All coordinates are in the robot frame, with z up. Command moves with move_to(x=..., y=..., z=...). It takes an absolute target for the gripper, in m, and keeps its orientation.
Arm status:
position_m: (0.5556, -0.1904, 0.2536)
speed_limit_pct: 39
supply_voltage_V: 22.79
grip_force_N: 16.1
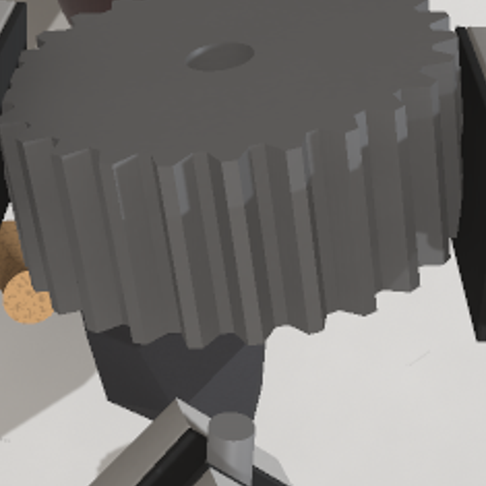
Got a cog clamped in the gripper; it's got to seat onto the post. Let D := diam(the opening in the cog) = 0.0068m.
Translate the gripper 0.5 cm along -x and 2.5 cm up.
move_to(x=0.5506, y=-0.1904, z=0.2786)
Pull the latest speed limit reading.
39%
